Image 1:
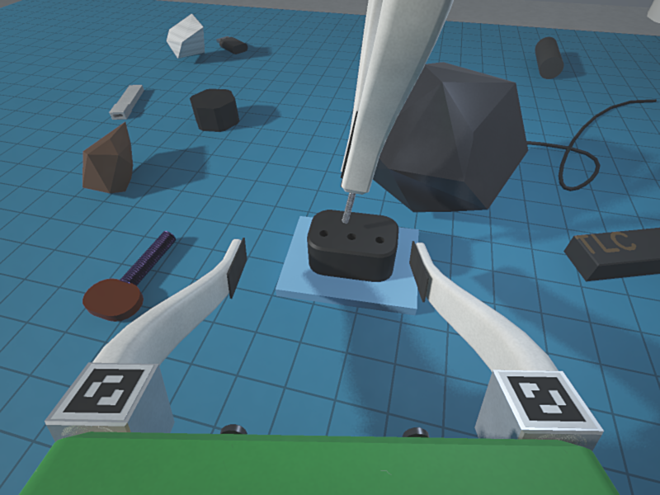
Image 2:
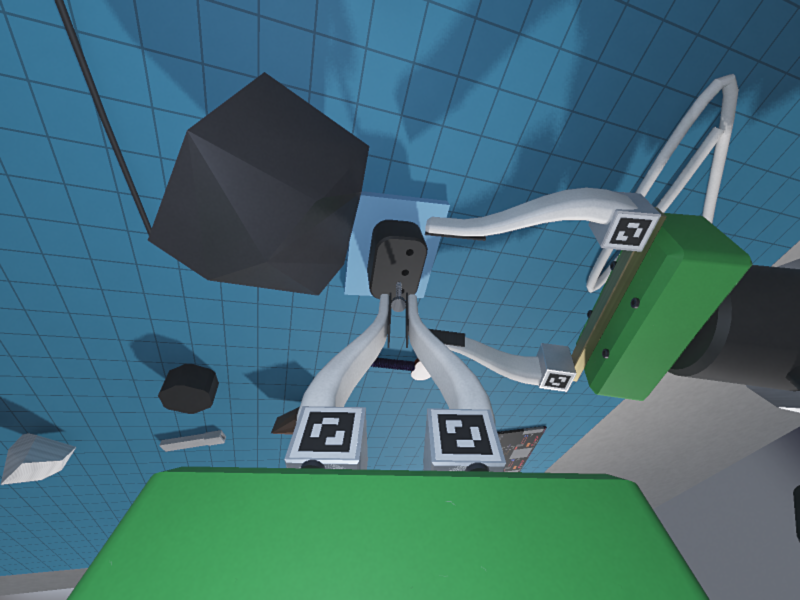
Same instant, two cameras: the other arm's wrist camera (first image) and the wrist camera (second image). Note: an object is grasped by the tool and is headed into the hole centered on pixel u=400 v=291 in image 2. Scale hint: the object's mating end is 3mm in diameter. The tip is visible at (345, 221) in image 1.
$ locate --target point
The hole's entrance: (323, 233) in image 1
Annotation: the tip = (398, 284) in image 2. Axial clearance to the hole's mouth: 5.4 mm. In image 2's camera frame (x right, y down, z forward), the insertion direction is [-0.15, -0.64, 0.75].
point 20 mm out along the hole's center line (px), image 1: (323, 199)
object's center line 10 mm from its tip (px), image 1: (350, 202)
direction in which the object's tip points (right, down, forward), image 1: [-0.20, 0.77, 0.61]
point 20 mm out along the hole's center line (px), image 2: (406, 315)
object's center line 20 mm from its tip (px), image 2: (398, 302)
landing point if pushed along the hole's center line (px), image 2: (397, 277)
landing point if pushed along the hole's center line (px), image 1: (344, 230)

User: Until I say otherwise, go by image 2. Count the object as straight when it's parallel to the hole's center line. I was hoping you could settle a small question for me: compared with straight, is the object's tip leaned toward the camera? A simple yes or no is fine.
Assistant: No

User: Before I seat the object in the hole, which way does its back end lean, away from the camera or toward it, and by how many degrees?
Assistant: Toward the camera, by 13 degrees.

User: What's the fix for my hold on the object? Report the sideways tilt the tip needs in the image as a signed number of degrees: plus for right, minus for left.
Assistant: -6°

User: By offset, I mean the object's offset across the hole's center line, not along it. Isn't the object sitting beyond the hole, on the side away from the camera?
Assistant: No

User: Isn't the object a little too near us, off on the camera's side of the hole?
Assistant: Yes

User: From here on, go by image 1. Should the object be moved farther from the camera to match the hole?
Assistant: No

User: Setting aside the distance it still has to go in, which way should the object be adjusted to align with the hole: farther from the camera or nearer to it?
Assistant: Nearer
